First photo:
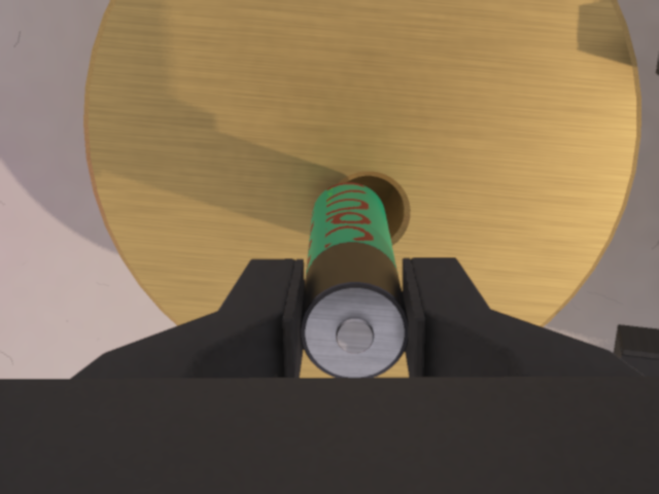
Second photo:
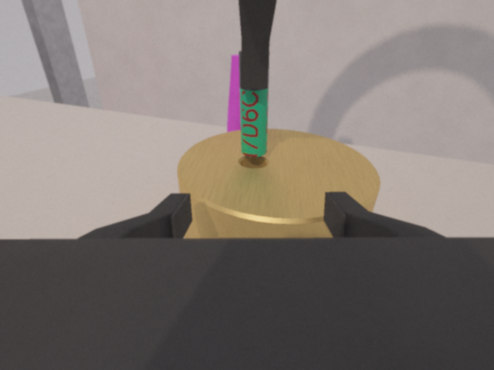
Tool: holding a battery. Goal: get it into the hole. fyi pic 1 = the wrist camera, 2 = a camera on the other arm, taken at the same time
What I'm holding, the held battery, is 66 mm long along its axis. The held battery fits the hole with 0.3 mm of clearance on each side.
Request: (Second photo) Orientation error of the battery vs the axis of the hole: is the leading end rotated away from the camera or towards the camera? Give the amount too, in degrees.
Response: away, 1°
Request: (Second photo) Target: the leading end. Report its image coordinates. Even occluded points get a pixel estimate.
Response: (254, 151)
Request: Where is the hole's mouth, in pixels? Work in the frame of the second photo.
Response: (253, 161)
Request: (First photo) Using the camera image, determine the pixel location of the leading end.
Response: (348, 217)
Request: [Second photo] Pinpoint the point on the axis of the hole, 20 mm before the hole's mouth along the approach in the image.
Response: (254, 134)
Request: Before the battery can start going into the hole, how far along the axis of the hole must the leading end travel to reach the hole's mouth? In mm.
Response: 5.3 mm
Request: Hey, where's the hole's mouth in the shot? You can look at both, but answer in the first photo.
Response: (367, 213)
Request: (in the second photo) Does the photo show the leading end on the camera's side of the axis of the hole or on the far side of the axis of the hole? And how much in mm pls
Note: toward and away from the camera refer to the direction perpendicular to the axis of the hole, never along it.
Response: far side, 4.9 mm
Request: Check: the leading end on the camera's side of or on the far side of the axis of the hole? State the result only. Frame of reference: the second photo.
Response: far side
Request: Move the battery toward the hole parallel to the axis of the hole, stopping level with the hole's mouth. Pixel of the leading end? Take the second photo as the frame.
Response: (253, 158)
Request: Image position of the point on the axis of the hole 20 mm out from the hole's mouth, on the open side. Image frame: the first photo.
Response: (369, 235)
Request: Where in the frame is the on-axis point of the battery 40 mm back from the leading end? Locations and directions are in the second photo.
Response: (254, 94)
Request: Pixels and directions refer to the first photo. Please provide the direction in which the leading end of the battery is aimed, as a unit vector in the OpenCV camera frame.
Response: [0.01, -0.33, 0.94]
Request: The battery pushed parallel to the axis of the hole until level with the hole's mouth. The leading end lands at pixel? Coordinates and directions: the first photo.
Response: (348, 212)
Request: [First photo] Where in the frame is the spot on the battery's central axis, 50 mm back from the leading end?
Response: (352, 297)
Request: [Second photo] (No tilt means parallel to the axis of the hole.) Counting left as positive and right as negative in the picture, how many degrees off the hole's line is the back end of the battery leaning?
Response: 2°
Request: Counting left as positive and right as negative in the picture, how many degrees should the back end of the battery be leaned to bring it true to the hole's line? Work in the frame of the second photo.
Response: -2°
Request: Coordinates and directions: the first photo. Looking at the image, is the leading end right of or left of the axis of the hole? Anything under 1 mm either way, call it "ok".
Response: left
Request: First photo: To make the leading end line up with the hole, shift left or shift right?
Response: right
